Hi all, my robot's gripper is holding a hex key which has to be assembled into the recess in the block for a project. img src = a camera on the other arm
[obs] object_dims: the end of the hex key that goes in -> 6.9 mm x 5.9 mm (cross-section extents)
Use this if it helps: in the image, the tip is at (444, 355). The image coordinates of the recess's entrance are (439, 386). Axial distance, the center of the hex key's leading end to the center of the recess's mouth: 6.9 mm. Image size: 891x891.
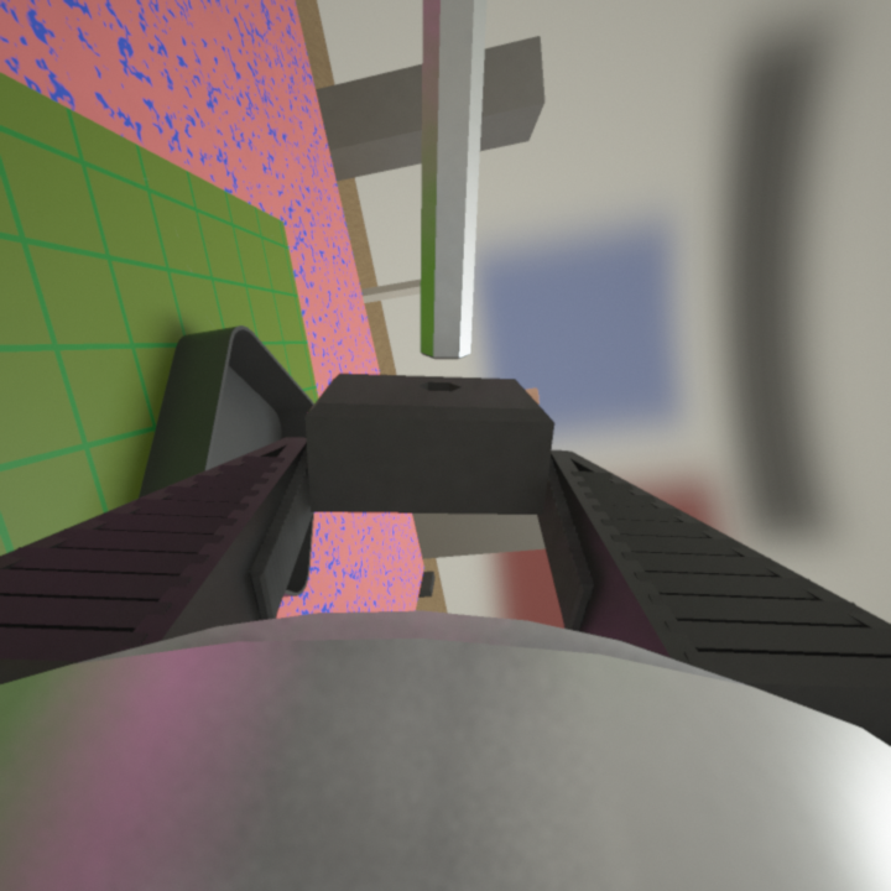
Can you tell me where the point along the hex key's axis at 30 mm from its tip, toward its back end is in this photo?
(452, 90)
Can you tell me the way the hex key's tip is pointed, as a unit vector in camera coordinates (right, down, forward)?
[-0.03, 0.93, 0.38]
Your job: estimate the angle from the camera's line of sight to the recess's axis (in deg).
77°
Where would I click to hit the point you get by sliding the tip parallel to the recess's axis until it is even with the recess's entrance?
(442, 404)
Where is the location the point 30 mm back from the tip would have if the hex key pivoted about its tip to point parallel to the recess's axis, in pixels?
(456, 93)
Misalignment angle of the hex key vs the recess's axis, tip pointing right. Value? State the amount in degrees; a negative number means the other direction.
1
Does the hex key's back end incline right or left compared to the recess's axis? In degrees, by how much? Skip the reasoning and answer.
Left, 1°
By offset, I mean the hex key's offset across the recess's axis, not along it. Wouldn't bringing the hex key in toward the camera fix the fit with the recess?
No
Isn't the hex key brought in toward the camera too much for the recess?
Yes
